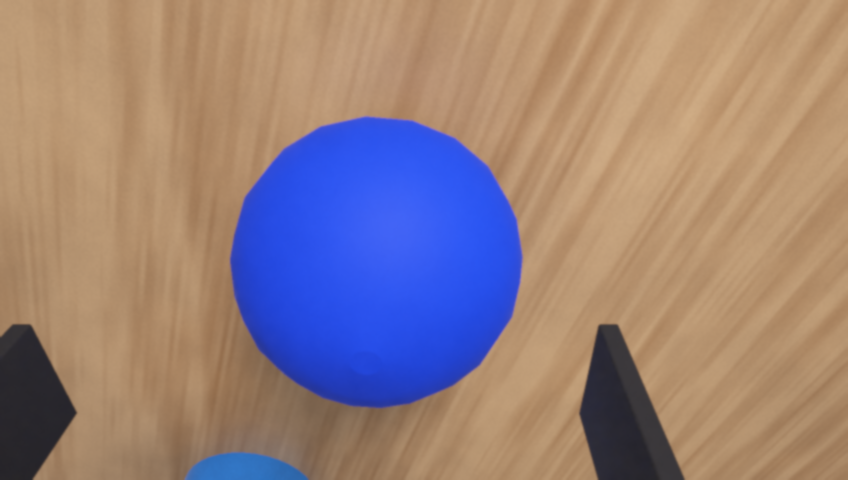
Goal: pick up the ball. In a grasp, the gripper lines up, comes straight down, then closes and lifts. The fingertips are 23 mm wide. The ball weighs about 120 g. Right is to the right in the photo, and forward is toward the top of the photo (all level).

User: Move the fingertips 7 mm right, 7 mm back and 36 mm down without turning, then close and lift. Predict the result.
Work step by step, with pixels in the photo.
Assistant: Open fingertips: (177, 282) and (574, 281)
Their height above the table: 45 mm
Way in: clear.
The fingers overlap it by 27 mm from their tips.
Width at the pads: 68 mm
Once gripped, the pads press on it about 10° from head-on.
Weight: about 120 g
Center of mass: (379, 260), 1 mm horizontally from the middle of where it's gripped
The pads can hold that.
Answer: It's held firmly, and lifts cleanly.
